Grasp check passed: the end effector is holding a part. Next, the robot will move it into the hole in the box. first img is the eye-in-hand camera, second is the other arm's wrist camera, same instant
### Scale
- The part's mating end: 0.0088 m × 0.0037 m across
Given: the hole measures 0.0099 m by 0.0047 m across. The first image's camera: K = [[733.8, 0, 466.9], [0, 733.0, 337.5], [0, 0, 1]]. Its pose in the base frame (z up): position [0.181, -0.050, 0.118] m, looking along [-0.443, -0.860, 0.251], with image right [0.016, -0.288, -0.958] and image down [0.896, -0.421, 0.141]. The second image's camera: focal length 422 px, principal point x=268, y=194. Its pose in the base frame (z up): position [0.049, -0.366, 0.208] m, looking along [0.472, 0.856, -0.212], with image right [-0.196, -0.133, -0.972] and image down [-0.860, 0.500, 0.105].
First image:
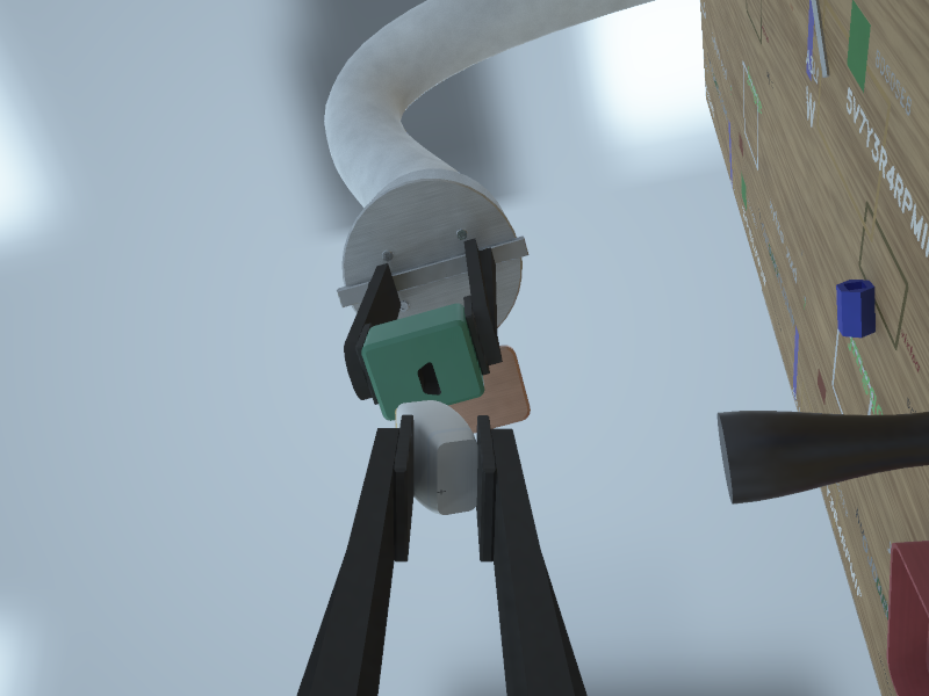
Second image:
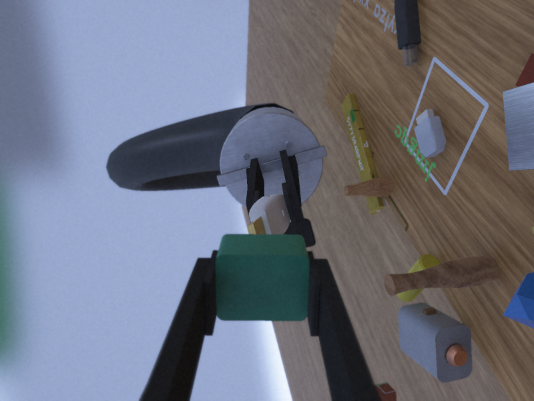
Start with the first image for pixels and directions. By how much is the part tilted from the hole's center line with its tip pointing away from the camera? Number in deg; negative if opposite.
7
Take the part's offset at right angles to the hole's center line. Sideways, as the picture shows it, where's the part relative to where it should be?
Too far left
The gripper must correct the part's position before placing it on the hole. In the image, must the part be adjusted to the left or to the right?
To the right
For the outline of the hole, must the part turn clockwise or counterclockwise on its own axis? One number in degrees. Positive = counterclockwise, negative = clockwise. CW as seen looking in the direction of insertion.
17
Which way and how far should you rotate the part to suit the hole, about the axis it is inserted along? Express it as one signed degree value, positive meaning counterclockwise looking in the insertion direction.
+17°
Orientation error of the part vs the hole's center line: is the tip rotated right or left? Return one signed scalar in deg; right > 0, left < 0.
-19
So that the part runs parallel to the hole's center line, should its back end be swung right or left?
left
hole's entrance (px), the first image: x=428, y=380
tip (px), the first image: x=402, y=420
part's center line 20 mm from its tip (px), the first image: x=429, y=448
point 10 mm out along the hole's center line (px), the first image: x=427, y=393
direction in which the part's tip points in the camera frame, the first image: [-0.37, -0.19, 0.91]
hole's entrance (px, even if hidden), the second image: x=264, y=256
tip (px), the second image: x=252, y=233
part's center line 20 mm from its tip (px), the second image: x=268, y=218
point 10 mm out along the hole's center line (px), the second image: x=264, y=246
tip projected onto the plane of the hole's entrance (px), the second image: x=250, y=260
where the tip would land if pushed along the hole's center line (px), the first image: x=408, y=380
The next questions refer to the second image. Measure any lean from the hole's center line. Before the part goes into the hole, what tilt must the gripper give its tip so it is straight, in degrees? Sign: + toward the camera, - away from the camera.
+2°
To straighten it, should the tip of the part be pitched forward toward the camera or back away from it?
The tip should be pitched forward toward the camera.
